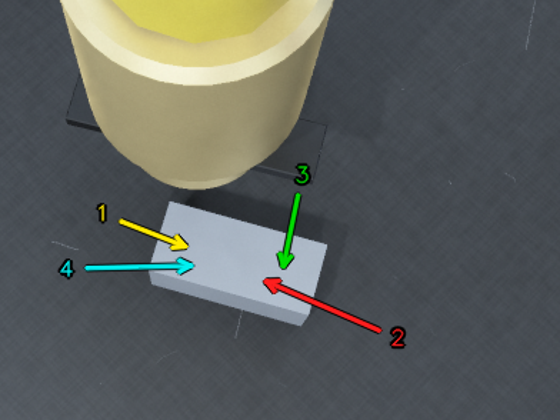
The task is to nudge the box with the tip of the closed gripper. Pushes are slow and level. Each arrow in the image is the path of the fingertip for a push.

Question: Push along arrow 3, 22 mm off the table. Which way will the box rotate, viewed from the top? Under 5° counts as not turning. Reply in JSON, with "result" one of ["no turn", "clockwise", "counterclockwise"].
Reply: {"result": "clockwise"}
